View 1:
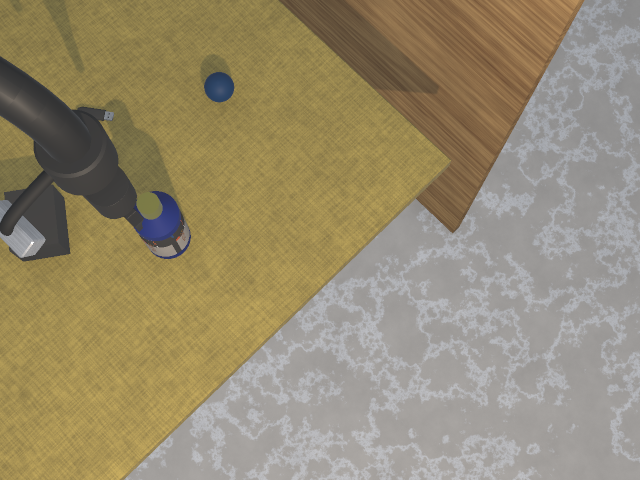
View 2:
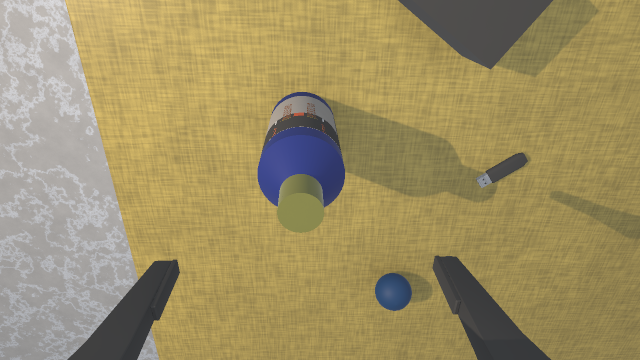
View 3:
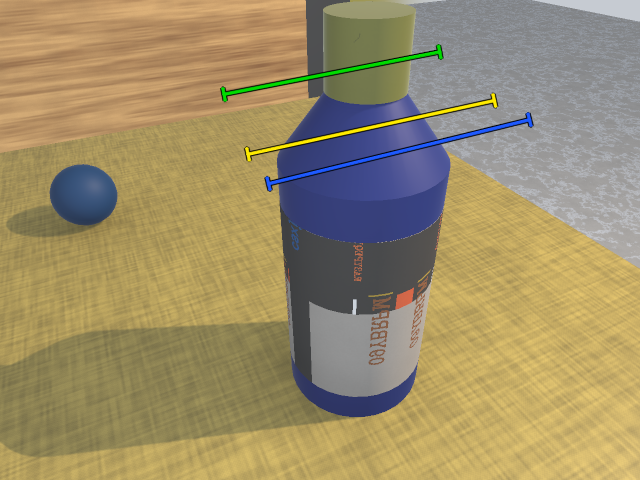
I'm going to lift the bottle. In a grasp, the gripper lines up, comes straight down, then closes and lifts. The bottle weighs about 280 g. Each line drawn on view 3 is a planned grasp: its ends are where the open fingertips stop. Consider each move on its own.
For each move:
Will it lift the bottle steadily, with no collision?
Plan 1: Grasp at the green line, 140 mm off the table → No
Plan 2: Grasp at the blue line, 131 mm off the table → No
